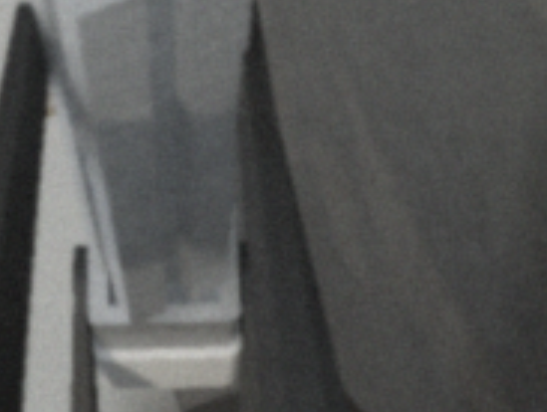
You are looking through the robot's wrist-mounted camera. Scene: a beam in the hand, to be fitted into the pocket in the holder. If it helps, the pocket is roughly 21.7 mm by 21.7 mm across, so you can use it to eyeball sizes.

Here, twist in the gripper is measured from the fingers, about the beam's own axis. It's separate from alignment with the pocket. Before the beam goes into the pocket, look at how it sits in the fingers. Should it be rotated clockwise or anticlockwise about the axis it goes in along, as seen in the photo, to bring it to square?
It should be rotated clockwise.
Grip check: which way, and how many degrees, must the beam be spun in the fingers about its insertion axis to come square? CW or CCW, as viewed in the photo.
CW 24.8°
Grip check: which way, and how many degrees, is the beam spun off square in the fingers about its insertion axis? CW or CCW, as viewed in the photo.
CCW 24.8°
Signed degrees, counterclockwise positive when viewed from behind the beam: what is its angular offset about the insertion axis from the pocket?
+24.8
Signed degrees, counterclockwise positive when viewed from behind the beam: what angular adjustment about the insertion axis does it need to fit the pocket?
-24.8
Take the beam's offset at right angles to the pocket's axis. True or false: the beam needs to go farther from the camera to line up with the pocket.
True
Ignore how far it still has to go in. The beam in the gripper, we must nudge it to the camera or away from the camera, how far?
Away from the camera, 2.8 mm.
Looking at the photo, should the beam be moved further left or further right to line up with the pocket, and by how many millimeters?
Further right, 1.4 mm
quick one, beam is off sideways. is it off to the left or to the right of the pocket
to the left
